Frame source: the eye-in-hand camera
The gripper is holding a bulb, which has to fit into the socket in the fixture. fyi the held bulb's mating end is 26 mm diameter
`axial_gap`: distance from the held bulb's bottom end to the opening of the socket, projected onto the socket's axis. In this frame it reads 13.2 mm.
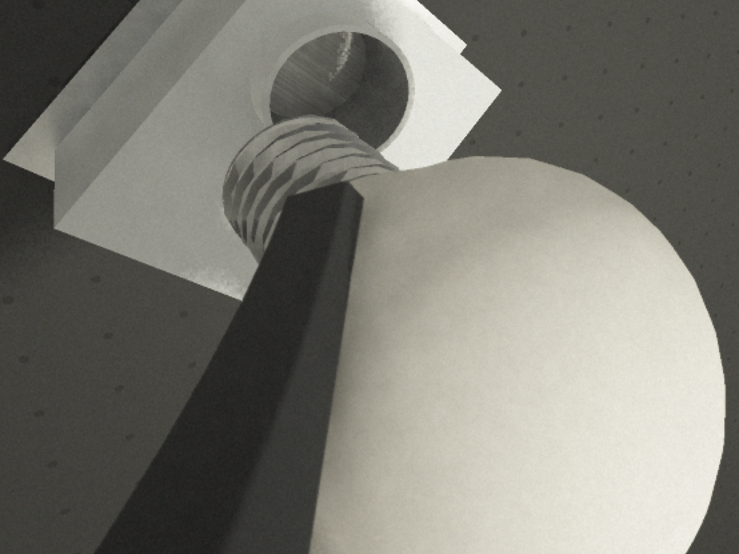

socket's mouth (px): (343, 99)
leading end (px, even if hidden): (295, 180)
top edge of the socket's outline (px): (333, 32)
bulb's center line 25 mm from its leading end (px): (361, 248)
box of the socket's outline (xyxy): [269, 31, 408, 162]
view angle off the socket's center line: 26 degrees
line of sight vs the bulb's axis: 35 degrees
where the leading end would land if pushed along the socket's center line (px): (277, 151)
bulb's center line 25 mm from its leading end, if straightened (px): (339, 249)

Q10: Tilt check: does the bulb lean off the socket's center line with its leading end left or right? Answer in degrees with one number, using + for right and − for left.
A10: -8

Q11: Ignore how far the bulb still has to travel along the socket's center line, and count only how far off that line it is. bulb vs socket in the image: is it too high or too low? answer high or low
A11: low

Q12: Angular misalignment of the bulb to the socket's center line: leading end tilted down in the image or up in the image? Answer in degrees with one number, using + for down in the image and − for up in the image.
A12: -3

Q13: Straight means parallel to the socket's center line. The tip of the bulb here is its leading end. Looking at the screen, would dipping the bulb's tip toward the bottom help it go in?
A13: Yes

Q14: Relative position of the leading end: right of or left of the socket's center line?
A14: left

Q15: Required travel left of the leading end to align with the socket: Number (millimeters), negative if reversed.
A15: -13.8
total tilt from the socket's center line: 8 degrees
